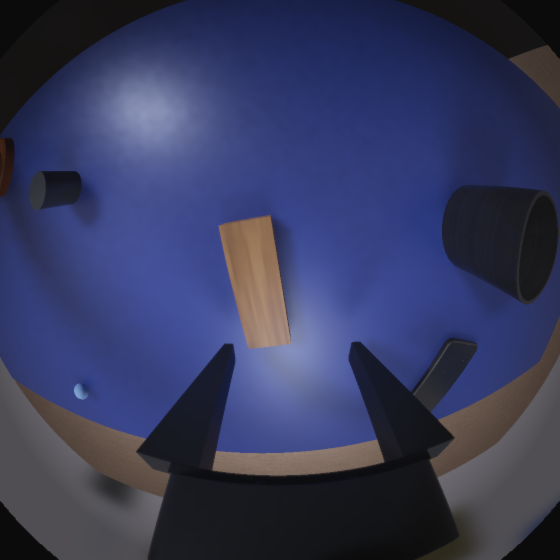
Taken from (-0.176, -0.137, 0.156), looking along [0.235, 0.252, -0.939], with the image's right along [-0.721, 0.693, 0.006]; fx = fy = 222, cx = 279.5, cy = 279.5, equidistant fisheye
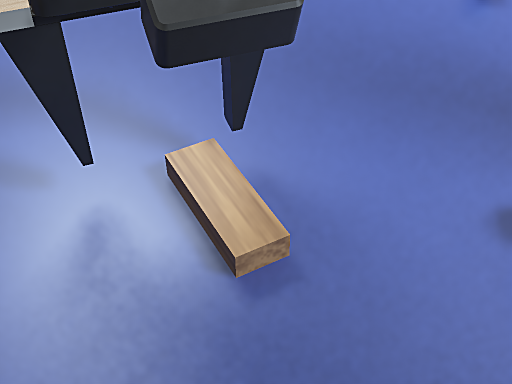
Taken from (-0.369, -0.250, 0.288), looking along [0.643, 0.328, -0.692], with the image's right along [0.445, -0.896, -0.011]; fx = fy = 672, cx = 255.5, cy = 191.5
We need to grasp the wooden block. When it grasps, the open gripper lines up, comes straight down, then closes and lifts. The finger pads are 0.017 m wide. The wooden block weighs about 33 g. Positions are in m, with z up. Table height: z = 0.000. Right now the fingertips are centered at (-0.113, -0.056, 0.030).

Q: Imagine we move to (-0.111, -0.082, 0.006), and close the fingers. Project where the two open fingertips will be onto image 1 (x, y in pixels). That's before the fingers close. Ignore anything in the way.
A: (214, 315) and (322, 315)

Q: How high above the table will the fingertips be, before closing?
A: 0.006 m

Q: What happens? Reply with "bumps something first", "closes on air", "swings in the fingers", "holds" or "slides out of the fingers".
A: holds
